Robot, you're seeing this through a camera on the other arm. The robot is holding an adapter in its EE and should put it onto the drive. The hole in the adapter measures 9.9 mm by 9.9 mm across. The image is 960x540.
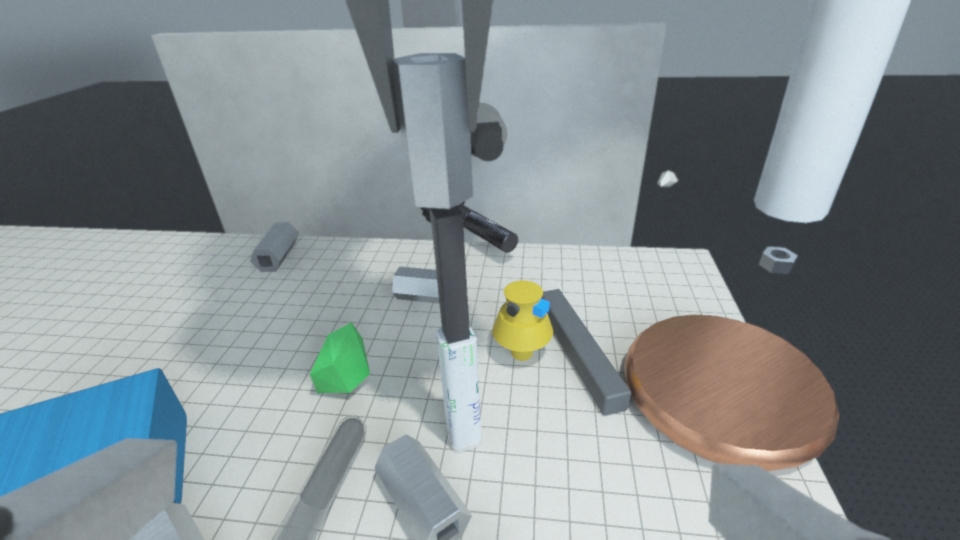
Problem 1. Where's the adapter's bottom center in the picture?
(440, 195)
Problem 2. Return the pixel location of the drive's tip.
(445, 210)
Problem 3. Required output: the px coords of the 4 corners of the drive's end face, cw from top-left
(429, 207), (455, 202), (463, 214), (435, 219)
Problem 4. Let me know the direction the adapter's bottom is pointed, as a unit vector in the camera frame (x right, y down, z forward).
[0.04, 0.84, 0.54]
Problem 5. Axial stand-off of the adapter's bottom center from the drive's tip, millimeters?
5 mm
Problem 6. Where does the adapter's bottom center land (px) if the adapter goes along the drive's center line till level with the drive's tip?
(441, 209)
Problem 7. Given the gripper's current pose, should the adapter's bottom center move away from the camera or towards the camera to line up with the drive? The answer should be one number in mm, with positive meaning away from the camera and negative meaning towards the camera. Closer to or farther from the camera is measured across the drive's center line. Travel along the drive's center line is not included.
-1
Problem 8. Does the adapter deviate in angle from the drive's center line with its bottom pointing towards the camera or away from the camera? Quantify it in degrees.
1 deg towards
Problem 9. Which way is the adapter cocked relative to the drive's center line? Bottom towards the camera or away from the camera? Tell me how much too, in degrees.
1 deg towards
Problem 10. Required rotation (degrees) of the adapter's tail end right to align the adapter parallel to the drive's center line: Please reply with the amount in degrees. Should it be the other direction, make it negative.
0
